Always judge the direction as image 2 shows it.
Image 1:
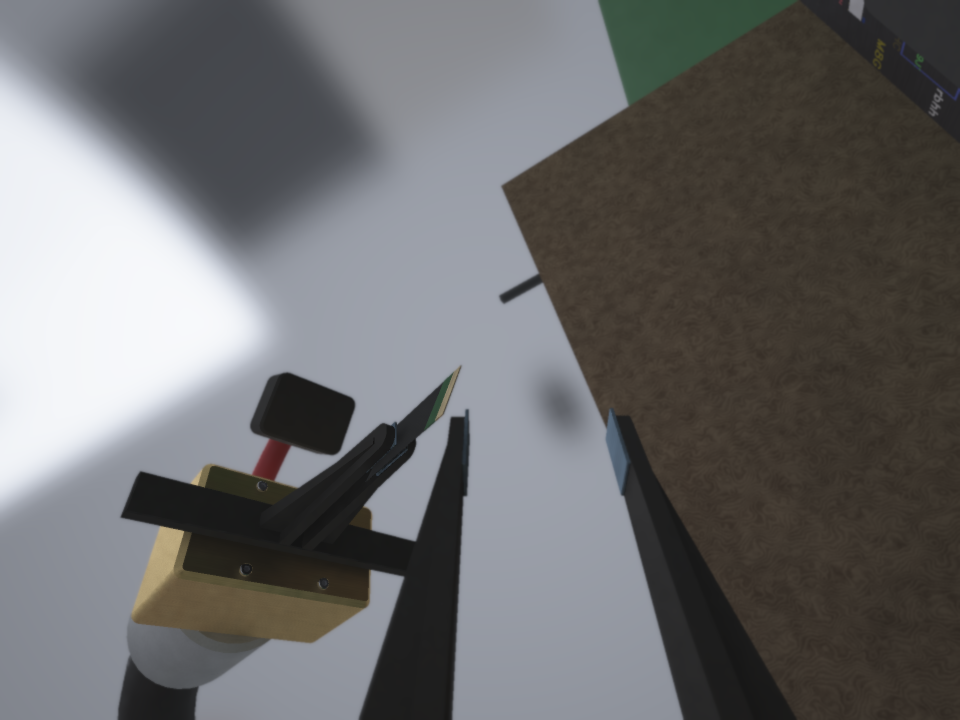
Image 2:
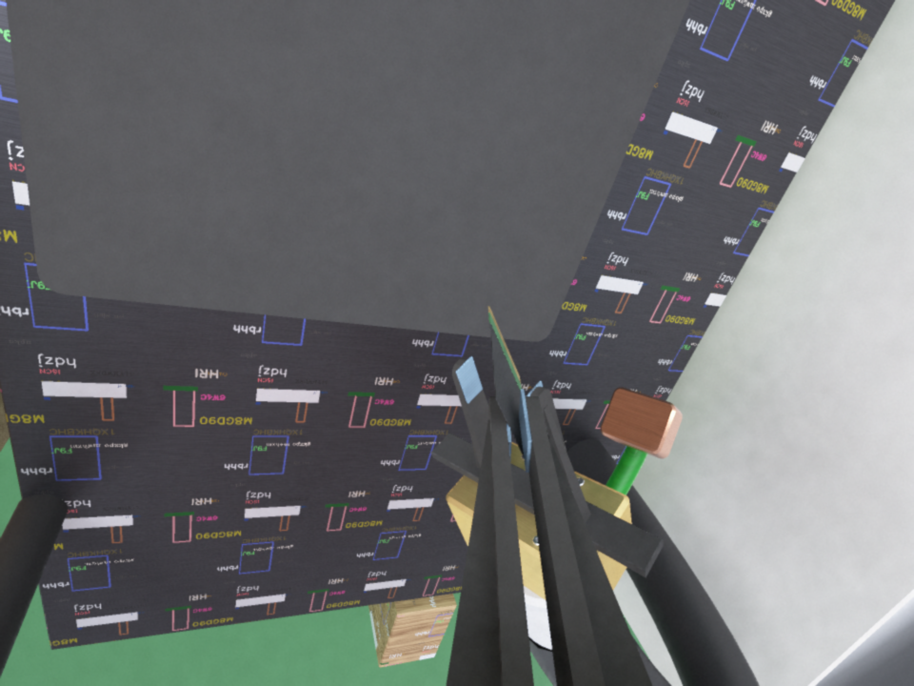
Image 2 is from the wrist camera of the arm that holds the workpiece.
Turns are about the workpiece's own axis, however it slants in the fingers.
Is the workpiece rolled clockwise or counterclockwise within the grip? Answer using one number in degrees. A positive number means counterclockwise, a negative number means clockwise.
21
